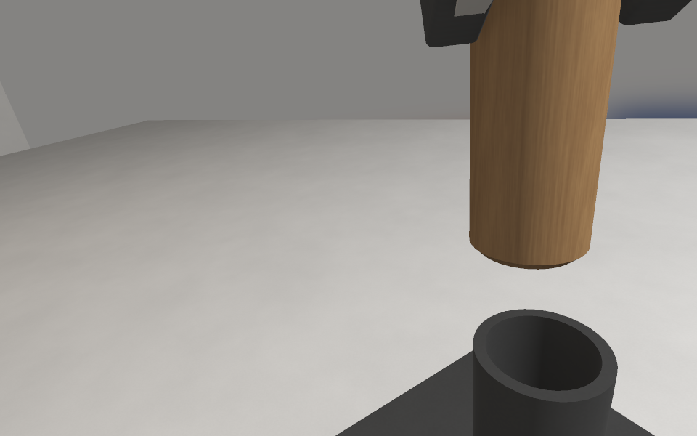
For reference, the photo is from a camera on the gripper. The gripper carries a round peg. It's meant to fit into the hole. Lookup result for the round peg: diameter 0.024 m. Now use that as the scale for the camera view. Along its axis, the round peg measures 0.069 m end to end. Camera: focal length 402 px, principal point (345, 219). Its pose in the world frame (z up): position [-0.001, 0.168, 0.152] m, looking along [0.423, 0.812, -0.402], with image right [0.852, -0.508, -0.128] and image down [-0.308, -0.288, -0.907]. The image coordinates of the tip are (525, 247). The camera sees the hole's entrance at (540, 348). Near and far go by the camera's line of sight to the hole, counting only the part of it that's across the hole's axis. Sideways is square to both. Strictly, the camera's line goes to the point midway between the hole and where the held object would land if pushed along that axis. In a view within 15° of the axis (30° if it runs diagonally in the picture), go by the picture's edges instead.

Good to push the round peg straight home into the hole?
Not yet. Tilt the round peg's back end 3 degrees to the near side, pivoting on its tip. Shift the round peg 5 mm right and 2 mm to the near side. Then guide it straight in.

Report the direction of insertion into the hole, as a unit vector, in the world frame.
[0.00, 0.00, -1.00]

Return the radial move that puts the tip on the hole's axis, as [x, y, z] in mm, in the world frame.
[0.5, -5.1, 0.0]

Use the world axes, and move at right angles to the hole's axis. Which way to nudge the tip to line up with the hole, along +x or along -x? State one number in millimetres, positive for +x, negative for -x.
1

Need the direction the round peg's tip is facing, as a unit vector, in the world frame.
[-0.04, -0.03, -1.00]

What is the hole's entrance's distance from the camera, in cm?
11.0 cm

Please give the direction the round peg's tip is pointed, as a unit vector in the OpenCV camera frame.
[0.11, 0.93, 0.36]

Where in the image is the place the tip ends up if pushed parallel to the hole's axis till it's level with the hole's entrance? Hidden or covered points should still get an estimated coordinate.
(520, 338)
